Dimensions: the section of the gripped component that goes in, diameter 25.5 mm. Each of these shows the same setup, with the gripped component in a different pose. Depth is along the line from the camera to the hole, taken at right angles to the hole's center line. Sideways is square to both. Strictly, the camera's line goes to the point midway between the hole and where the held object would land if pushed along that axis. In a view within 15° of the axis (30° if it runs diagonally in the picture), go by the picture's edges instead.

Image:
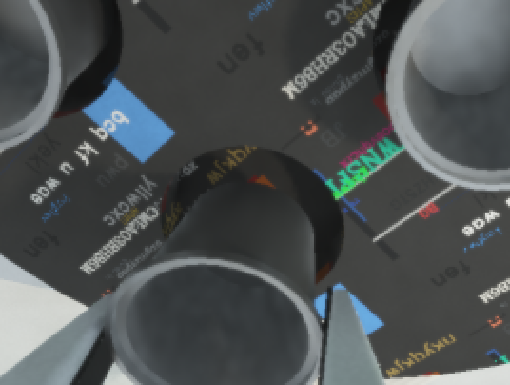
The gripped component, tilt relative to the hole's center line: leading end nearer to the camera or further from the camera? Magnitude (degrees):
0°
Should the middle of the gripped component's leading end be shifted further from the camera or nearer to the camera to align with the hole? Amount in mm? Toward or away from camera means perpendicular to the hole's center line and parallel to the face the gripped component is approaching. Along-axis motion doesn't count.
0.0 mm

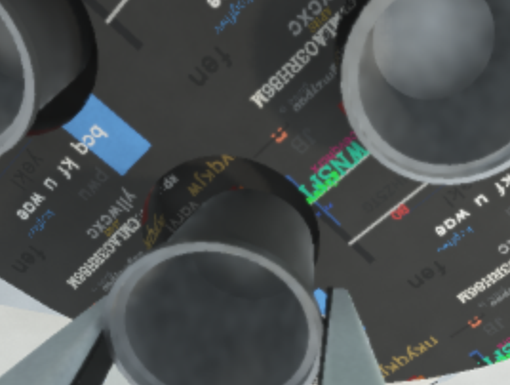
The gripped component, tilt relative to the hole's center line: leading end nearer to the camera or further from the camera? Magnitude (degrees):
further, 4°
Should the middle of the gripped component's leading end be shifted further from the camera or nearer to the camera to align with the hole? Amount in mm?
further, 2.5 mm

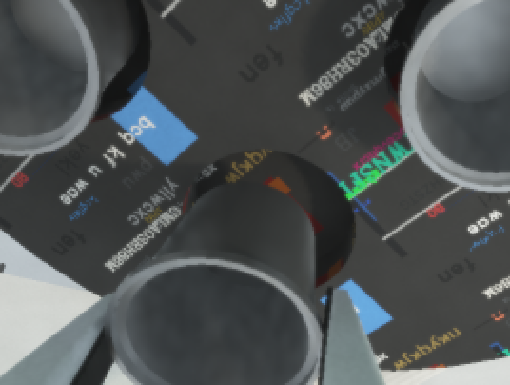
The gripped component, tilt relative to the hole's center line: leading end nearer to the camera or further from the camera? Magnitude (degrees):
0°
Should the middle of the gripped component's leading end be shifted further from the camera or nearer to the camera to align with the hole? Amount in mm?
further, 2.5 mm

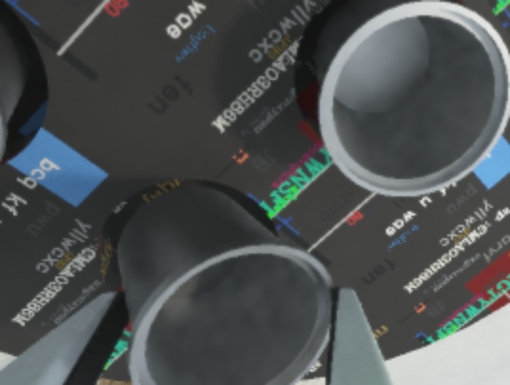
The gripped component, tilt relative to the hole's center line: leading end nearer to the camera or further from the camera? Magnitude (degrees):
further, 4°
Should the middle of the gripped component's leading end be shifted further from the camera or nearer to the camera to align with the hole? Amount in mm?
further, 7.5 mm

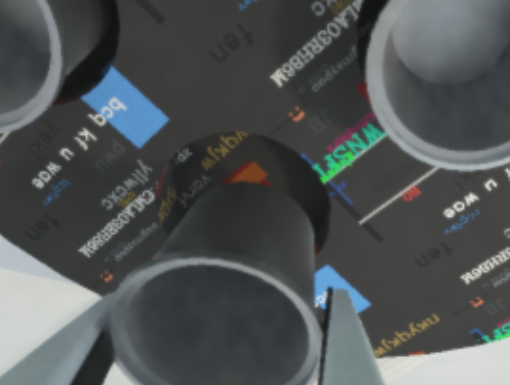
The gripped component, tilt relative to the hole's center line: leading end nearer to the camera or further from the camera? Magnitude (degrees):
0°

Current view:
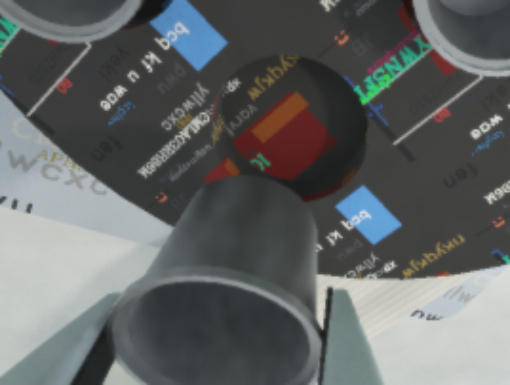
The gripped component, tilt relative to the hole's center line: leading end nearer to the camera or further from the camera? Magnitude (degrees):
nearer, 7°
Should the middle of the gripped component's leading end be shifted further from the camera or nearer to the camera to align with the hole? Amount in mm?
nearer, 8.3 mm

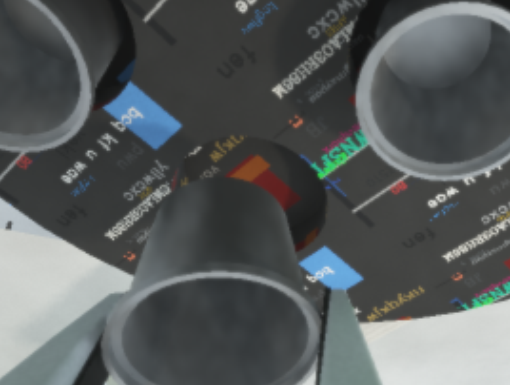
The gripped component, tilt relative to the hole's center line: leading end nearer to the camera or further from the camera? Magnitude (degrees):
further, 4°
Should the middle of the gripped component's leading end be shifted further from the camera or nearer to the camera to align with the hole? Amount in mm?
further, 9.7 mm

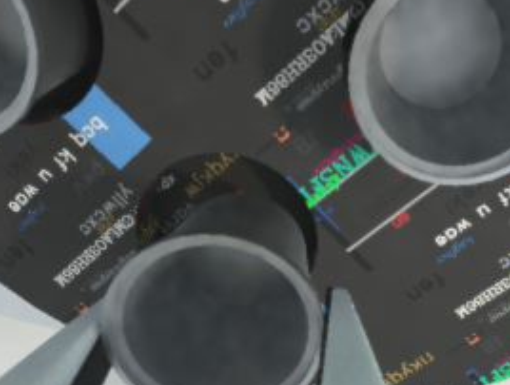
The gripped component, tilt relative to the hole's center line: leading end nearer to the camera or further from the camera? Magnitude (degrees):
further, 5°
